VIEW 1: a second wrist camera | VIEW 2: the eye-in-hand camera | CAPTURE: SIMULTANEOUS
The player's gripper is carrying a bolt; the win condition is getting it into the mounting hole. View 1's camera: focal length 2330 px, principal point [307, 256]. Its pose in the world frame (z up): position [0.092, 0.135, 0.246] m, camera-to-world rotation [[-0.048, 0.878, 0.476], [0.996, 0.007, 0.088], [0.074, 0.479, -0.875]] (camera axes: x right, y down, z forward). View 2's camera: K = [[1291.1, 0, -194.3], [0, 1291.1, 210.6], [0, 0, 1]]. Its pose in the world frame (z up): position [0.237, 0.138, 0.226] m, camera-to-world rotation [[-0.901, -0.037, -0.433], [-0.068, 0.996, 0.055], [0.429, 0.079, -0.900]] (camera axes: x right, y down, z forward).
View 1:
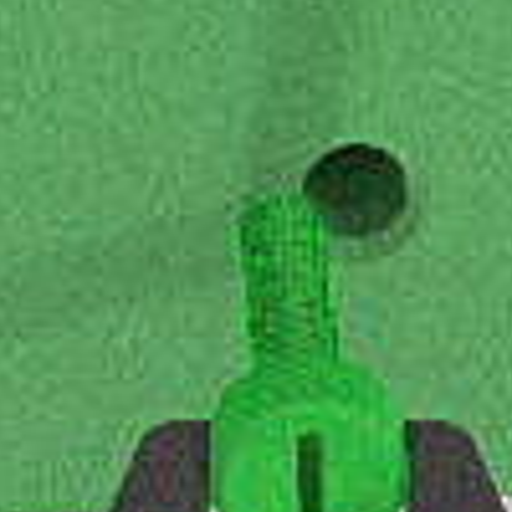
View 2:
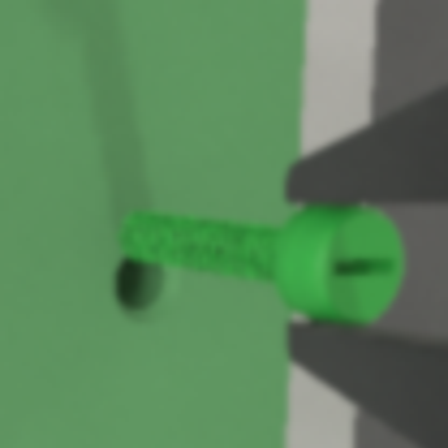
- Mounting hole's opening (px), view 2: [147, 281]
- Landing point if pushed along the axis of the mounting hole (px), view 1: [277, 227]
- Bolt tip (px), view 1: [278, 228]
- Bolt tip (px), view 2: [138, 235]
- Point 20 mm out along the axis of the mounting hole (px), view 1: [393, 383]
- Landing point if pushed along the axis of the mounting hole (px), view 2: [137, 235]
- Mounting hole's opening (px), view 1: [356, 200]
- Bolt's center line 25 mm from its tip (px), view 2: [346, 264]

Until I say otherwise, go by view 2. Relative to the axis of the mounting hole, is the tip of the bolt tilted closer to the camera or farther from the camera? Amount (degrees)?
0°
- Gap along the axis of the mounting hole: 0.2 mm
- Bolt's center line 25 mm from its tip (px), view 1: [308, 470]

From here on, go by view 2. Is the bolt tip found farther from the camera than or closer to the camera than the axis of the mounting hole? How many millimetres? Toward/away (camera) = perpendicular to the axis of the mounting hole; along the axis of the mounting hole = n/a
Closer, 2.3 mm

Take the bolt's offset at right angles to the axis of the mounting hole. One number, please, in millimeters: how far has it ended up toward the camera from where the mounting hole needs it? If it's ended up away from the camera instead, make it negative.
+2.3 mm
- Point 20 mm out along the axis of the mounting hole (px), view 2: [307, 311]
